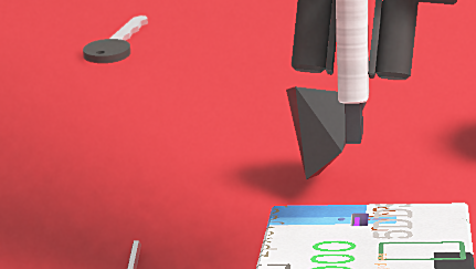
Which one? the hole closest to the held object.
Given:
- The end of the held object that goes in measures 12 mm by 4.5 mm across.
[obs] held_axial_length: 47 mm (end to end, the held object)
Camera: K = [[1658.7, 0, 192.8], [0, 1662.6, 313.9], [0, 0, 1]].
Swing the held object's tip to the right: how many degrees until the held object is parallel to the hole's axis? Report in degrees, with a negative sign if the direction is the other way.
0
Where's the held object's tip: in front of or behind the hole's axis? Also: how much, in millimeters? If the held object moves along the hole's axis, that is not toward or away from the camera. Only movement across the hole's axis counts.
In front, 2.9 mm
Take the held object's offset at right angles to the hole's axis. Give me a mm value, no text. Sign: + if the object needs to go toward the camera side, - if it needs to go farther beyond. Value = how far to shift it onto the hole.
-2.9
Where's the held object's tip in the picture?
(354, 138)
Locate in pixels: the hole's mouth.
(359, 219)
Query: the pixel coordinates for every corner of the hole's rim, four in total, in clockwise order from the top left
(351, 213), (368, 213), (367, 226), (350, 226)
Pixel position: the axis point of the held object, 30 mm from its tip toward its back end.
(352, 35)
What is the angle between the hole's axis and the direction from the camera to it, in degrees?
72°
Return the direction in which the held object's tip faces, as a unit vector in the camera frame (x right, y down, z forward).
[0.05, 0.94, 0.35]
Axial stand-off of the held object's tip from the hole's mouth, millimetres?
25.5 mm
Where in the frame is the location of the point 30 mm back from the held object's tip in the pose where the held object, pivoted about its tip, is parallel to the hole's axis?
(352, 35)
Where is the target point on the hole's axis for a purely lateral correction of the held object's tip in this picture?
(358, 136)
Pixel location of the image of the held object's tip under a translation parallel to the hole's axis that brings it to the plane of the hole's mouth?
(355, 222)
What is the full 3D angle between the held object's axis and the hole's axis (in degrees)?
0°
